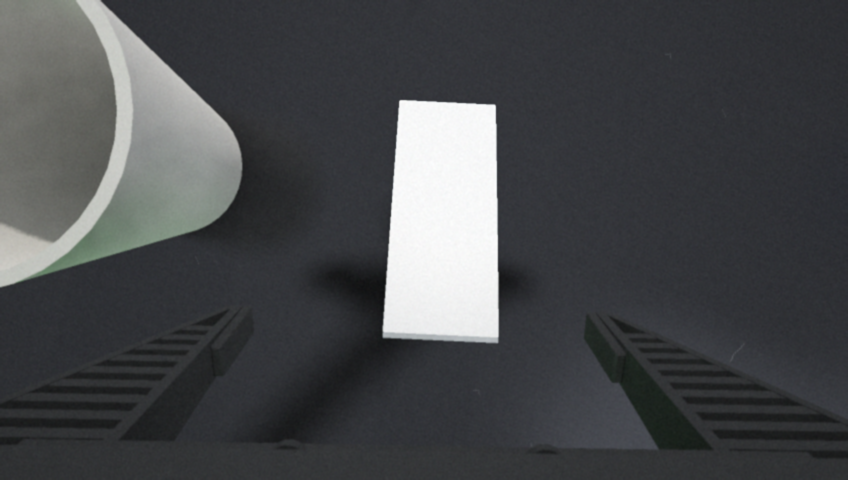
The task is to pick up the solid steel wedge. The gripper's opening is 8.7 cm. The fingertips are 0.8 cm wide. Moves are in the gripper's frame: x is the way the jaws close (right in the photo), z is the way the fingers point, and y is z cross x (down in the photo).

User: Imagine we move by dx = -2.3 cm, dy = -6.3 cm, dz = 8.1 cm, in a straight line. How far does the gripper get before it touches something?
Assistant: About 3.4 cm

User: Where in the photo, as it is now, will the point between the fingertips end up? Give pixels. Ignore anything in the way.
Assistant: (362, 75)

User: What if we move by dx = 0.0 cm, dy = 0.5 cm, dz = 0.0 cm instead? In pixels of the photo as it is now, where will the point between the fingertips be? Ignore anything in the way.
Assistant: (419, 339)

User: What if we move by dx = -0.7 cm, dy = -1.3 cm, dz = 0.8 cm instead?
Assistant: (394, 265)

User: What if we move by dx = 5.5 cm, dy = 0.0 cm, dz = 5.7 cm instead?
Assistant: (570, 257)

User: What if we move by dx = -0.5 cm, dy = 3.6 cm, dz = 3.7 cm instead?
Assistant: (405, 370)

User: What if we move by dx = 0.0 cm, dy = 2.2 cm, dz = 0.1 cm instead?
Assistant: (418, 391)

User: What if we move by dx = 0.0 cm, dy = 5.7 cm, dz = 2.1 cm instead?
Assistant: (416, 453)

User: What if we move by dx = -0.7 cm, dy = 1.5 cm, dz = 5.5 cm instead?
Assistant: (401, 295)
